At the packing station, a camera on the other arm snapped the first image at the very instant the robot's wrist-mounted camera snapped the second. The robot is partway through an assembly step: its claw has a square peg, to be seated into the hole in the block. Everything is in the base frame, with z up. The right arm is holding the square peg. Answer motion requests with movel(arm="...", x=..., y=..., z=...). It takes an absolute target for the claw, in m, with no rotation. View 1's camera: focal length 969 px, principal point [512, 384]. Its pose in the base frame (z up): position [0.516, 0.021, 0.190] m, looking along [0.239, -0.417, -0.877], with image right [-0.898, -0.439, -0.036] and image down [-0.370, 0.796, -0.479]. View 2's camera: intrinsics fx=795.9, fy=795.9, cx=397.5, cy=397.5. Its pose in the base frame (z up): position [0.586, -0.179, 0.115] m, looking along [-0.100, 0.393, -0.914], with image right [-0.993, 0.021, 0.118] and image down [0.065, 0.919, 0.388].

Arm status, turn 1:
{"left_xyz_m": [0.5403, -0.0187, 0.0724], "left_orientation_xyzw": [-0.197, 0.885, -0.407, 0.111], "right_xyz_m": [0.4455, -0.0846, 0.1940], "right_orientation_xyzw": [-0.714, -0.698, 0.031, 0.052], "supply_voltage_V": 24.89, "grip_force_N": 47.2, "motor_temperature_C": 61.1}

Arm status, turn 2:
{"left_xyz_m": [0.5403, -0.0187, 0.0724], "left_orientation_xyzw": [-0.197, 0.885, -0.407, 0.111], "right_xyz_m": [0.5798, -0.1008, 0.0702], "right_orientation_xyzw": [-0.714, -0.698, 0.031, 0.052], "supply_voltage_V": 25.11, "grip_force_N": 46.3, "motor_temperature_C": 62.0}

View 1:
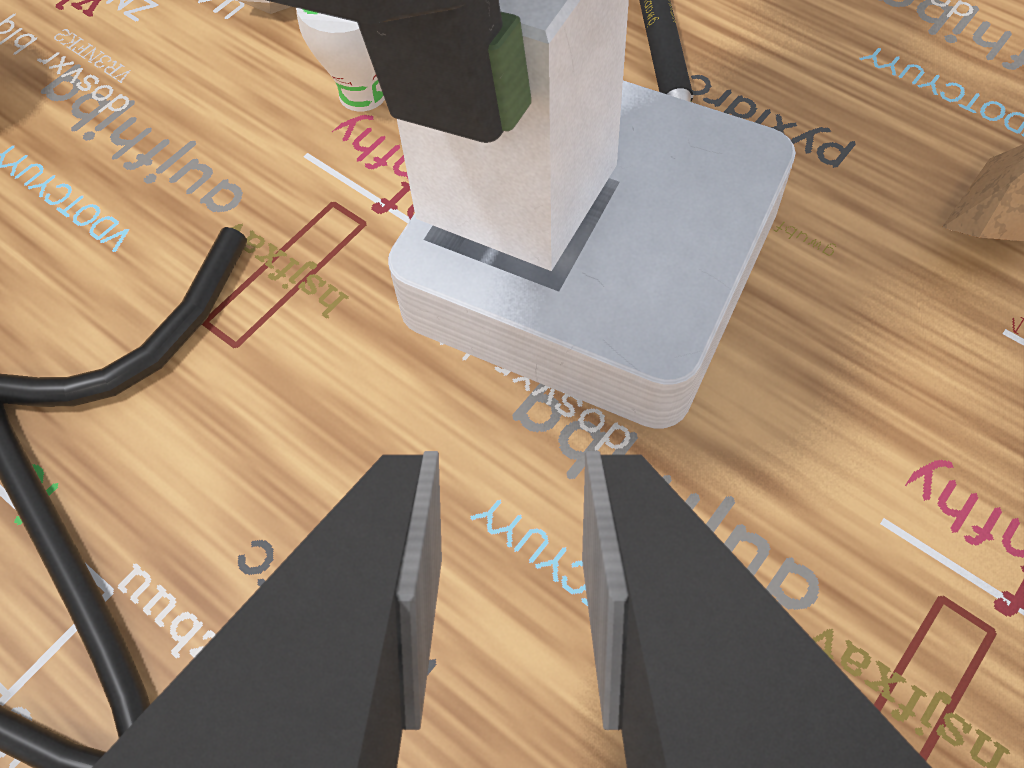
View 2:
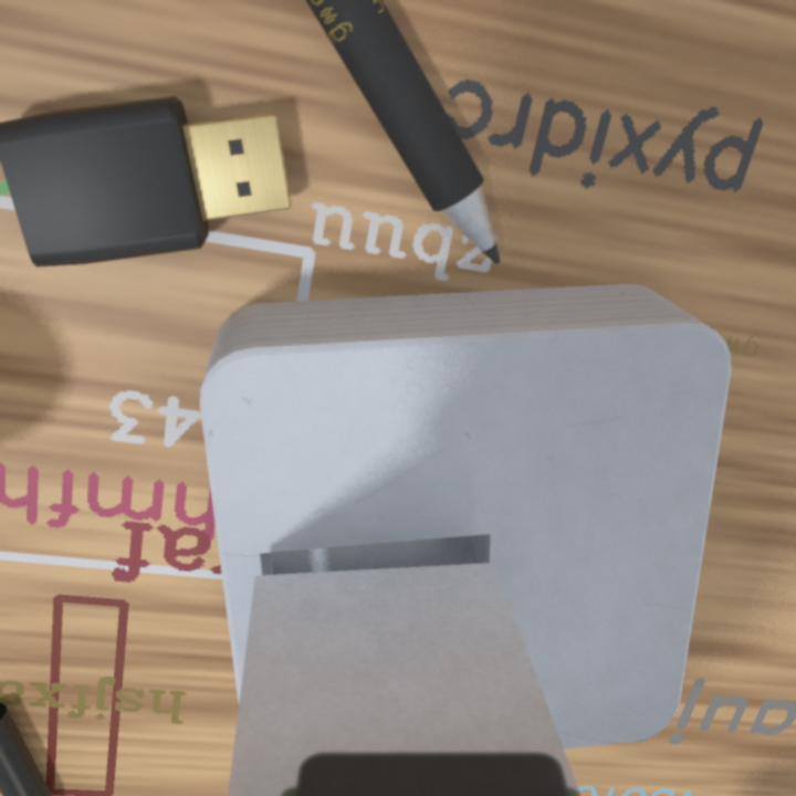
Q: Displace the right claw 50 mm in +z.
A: movel(arm="right", x=0.5798, y=-0.1008, z=0.1202)
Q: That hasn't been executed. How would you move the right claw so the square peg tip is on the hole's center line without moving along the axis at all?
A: movel(arm="right", x=0.5788, y=-0.1010, z=0.0702)
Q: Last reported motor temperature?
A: 62.0 C
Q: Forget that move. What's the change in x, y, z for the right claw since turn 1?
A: [0.1343, -0.0162, -0.1238]
